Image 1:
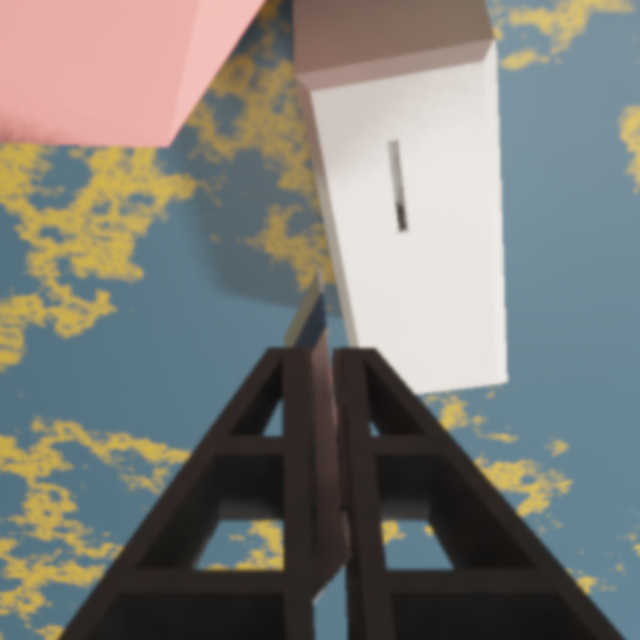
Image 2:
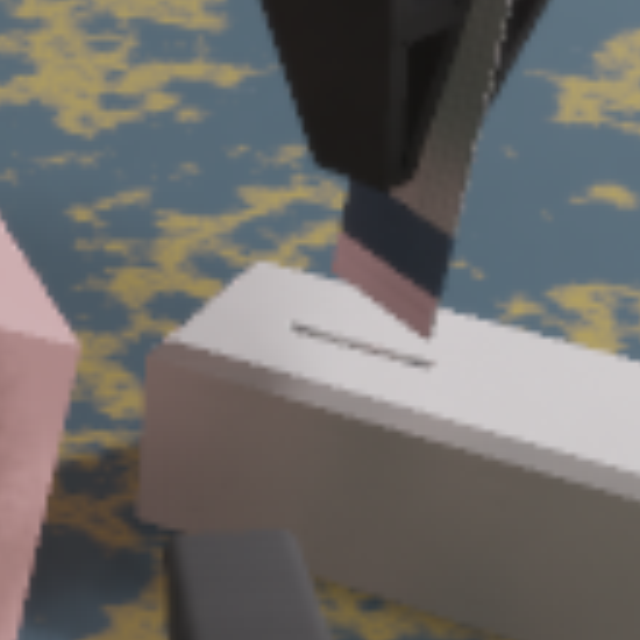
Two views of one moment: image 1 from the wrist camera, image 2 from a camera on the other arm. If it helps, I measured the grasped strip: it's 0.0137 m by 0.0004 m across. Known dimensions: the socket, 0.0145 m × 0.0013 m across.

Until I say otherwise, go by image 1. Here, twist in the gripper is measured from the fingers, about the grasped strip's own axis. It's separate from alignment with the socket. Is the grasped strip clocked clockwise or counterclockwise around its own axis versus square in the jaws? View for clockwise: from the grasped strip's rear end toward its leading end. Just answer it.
clockwise
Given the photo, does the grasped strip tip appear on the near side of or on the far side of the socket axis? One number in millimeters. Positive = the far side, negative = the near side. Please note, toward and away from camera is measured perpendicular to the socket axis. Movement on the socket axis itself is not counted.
8
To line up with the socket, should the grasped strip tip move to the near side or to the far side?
near side
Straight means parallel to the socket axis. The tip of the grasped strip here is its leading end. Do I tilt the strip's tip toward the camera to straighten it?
No.
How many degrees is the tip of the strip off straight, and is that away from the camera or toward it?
5°, toward the camera
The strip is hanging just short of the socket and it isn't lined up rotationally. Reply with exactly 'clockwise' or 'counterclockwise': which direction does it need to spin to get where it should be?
counterclockwise
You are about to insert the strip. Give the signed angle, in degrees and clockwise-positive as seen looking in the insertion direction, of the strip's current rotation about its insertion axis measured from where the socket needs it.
+29°
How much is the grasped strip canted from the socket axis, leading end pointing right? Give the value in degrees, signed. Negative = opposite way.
-2
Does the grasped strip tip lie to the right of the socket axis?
no
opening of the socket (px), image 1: (397, 188)
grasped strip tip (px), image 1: (301, 304)
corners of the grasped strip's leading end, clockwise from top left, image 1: (317, 269), (320, 270), (287, 337), (284, 336)
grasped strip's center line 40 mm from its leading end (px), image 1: (326, 584)
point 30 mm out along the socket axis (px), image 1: (417, 353)
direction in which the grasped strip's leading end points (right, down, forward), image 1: [-0.05, -0.81, 0.59]
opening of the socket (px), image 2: (358, 345)
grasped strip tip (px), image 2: (380, 305)
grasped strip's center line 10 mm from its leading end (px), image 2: (402, 202)
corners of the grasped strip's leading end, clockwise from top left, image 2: (332, 271), (335, 270), (430, 340), (426, 341)
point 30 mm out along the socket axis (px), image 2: (390, 50)
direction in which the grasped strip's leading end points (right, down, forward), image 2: [-0.15, 0.86, 0.50]
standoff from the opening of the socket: 12 mm
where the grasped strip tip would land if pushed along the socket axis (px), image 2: (366, 426)
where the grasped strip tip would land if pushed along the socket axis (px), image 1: (300, 243)
